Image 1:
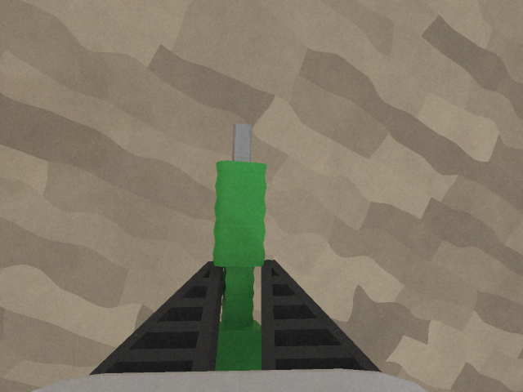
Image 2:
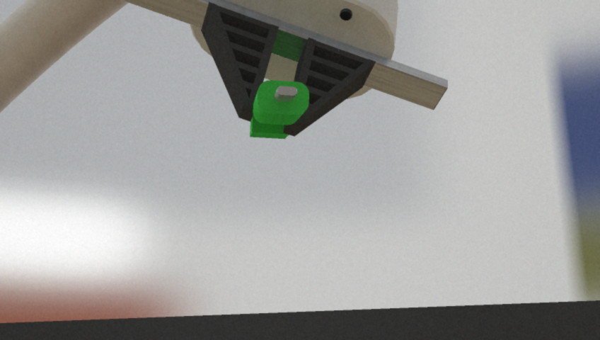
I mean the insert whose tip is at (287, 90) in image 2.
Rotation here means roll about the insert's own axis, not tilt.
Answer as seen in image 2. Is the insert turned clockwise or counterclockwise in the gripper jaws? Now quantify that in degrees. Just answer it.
counterclockwise, 15.1°
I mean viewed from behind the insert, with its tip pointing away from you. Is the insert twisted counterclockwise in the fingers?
no
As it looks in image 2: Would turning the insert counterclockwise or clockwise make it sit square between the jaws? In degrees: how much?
clockwise, 15.1°
